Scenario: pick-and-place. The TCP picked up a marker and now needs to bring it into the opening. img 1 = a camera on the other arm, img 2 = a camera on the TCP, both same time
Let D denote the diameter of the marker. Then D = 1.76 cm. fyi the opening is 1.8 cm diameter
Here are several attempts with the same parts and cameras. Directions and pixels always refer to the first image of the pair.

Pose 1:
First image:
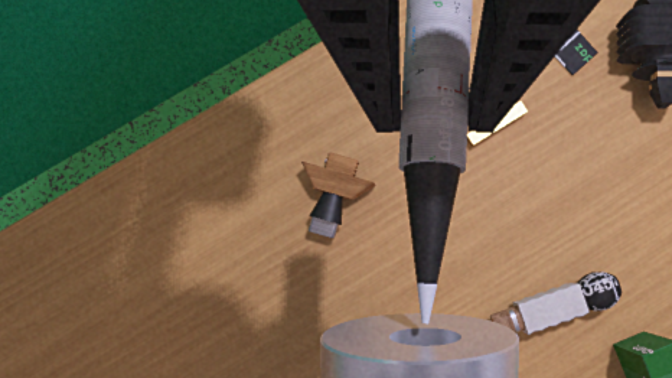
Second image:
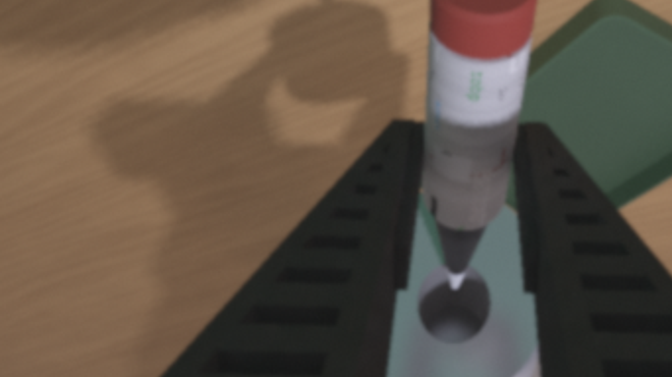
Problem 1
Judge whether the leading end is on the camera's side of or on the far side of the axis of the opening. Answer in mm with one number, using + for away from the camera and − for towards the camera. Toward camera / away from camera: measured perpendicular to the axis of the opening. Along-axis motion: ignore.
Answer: 2.7
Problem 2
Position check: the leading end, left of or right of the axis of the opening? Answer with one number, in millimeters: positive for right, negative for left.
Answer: 0.0
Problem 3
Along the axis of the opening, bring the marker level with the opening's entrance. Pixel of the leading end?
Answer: [425, 333]
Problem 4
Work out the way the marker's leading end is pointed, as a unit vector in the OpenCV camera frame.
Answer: [-0.05, 1.00, -0.07]

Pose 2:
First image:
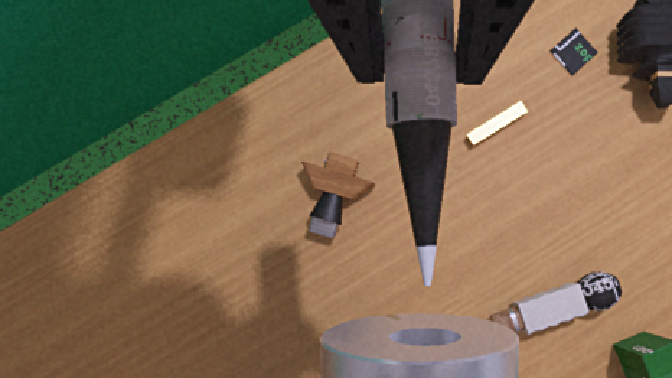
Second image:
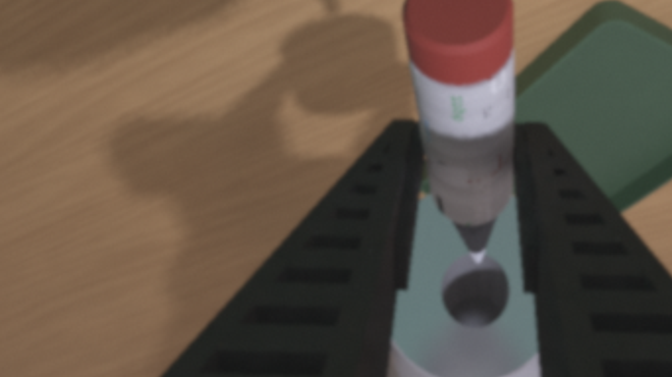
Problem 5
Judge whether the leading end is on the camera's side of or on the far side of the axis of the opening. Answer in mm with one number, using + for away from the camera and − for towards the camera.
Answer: 2.7
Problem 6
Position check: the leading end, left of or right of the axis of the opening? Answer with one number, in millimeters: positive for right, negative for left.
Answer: 0.5
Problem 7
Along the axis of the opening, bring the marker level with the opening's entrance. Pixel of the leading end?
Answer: [427, 333]
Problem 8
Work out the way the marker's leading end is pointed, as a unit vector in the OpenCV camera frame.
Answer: [0.04, 1.00, 0.06]

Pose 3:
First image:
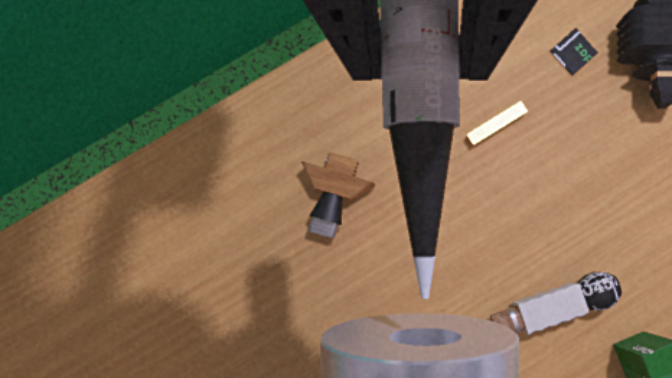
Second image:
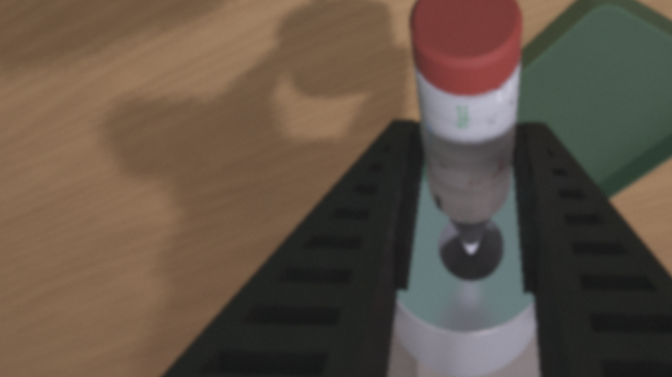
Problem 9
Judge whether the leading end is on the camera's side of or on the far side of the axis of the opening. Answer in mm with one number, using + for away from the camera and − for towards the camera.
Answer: -5.0
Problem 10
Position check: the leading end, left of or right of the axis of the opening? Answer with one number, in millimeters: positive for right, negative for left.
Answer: -0.1
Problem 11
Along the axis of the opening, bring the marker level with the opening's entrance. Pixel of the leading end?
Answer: [424, 341]
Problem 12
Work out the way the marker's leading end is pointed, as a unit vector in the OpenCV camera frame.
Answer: [0.02, 0.99, 0.11]
